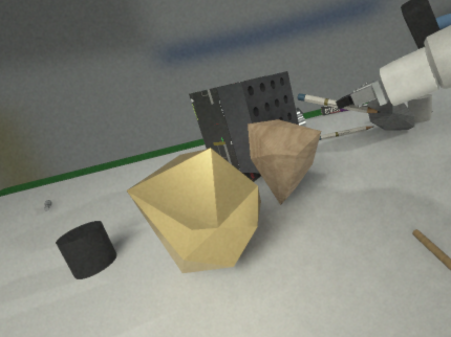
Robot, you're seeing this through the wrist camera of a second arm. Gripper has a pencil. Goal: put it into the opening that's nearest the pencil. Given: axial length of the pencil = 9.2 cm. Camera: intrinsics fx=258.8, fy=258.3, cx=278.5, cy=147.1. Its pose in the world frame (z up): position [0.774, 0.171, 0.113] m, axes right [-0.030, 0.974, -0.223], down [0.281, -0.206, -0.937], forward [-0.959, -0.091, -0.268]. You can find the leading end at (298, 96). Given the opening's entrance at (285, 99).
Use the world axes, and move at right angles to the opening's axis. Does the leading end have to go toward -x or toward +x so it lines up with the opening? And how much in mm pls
Hard to tell from this view: probably between 10.0 mm -x and 3.0 mm +x. A closer look or another angle would help.

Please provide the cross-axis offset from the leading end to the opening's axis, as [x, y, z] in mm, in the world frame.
[-0.4, 0.2, -0.8]

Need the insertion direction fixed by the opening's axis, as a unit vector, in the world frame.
[-0.48, -0.88, 0.00]

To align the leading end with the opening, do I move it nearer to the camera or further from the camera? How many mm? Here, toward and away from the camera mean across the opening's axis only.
Hard to tell from this view: somewhere between 1.0 mm nearer and 10.0 mm further. I'd look again from closer, or from another side.

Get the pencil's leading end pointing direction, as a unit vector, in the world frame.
[-0.36, -0.87, 0.34]

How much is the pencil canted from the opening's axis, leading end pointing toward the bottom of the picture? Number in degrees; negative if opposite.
-19.3

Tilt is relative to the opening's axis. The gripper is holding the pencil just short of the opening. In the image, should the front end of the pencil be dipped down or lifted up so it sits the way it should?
down

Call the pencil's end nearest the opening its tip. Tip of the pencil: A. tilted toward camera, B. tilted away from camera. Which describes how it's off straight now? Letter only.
A

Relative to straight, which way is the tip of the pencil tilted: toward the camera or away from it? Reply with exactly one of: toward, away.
toward
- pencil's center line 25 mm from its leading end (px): (318, 100)
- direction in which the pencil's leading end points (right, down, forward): [-0.91, -0.24, 0.33]
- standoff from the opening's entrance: 17.2 mm
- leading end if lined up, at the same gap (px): (298, 97)
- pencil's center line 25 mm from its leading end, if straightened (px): (318, 93)
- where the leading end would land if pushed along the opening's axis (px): (285, 98)
